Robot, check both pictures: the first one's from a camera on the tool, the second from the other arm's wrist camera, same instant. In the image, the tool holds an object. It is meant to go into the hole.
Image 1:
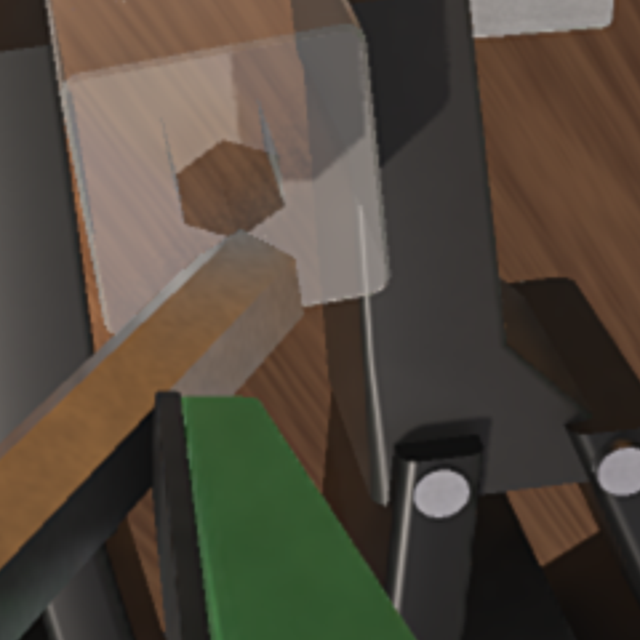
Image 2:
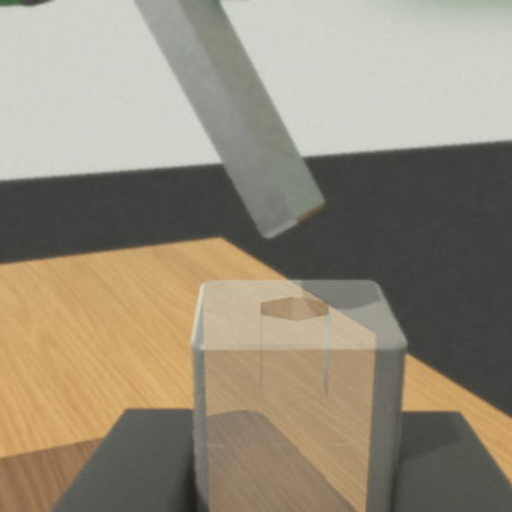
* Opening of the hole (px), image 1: (230, 190)
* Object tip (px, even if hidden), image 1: (252, 282)
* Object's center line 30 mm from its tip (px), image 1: (43, 498)
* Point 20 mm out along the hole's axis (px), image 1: (278, 353)
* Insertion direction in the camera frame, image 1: [-0.02, -0.48, 0.88]
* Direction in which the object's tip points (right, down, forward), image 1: [0.50, -0.33, 0.80]
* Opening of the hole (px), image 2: (294, 308)
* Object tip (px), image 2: (295, 223)
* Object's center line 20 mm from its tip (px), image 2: (194, 35)
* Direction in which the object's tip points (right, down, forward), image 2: [0.48, 0.85, 0.21]
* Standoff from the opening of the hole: 9.5 mm
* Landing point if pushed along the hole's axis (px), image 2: (293, 313)
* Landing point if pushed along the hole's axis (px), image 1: (231, 210)

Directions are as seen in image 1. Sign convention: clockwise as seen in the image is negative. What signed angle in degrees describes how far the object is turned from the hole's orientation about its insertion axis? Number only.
3

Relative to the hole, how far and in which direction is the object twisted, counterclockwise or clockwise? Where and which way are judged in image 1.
It's twisted 3° counterclockwise.

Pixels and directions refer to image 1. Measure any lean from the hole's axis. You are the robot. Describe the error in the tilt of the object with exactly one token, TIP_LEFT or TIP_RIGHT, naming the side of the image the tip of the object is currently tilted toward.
TIP_RIGHT

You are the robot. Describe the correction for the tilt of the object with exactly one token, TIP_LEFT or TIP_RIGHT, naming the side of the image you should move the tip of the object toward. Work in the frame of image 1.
TIP_LEFT

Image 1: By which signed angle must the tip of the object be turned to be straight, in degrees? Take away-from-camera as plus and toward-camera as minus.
-16°

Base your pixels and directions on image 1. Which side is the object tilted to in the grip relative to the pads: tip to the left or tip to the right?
Right

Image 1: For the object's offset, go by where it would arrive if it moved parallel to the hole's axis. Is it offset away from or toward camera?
Away

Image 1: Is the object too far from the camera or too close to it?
Too far from the camera, by 1.6 mm.

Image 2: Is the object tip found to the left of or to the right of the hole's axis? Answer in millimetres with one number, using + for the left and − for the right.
0.1

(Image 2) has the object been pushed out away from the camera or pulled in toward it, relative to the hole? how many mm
pulled in toward the camera, 1.6 mm
